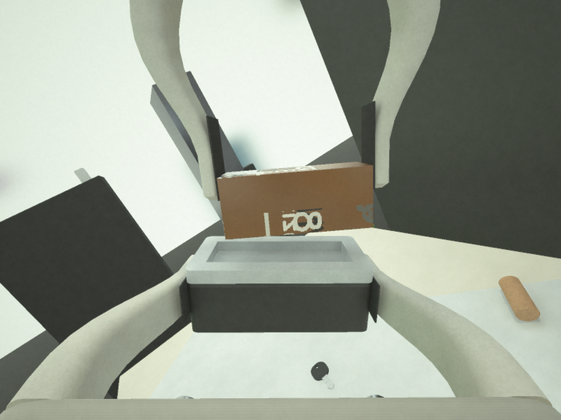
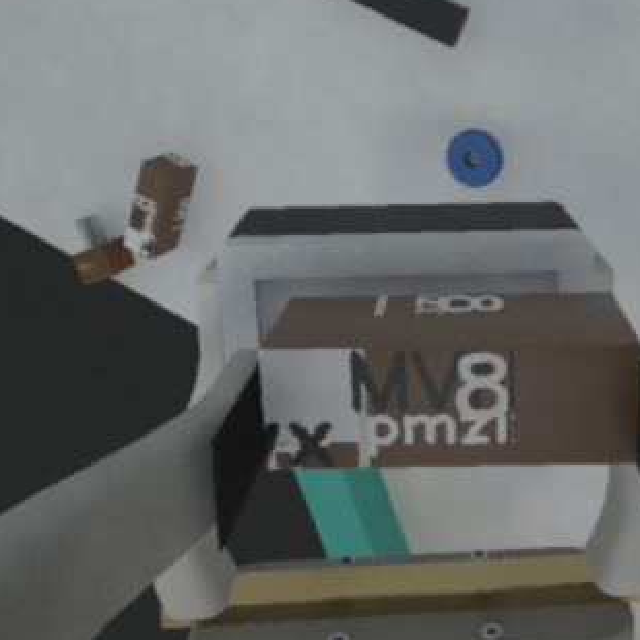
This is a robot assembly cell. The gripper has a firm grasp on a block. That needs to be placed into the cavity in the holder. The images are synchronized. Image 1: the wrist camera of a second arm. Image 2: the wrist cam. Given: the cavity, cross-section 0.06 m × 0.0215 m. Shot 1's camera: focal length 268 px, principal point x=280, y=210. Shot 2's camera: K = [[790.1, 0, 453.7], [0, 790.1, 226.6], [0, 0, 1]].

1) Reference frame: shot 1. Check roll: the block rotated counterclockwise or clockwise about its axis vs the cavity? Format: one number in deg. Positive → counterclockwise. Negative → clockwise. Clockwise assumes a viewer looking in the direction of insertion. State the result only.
+1

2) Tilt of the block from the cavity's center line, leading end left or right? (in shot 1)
right

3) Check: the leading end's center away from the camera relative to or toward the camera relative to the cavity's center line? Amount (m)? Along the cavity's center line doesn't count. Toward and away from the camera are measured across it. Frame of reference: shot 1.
0.0006 m away

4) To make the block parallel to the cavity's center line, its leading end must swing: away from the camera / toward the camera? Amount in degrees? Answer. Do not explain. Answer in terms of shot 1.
2° away

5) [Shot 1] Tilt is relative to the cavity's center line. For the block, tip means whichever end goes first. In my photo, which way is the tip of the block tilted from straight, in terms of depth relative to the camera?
Toward the camera

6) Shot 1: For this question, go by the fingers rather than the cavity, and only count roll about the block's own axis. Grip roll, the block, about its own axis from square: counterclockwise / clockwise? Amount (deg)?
2° counterclockwise

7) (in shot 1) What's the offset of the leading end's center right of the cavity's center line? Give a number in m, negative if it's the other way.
+0.0076

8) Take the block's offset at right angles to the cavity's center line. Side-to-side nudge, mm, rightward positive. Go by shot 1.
-7.6 mm
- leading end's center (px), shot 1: x=297, y=226
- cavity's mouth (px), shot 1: x=279, y=250
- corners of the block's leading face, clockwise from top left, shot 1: x=233, y=224, x=357, y=214, x=373, y=227, x=225, y=239
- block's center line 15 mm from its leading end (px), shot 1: x=294, y=192
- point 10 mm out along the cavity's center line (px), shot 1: x=279, y=229
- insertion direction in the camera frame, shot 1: [0.00, 0.96, 0.28]
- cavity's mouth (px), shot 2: x=409, y=325
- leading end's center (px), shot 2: x=451, y=346
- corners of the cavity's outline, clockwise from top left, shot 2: x=253, y=278, x=559, y=270, x=556, y=368, x=261, y=379
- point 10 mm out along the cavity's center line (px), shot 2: x=410, y=346
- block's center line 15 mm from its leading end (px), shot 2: x=451, y=381
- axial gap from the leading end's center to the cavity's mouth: 0.0115 m
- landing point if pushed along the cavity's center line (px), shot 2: x=447, y=322
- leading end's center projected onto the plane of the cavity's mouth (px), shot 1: x=296, y=250

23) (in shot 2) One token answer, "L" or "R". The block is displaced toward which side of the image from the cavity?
R

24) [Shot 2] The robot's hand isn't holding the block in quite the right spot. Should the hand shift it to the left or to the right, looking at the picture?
It should shift it to the left.
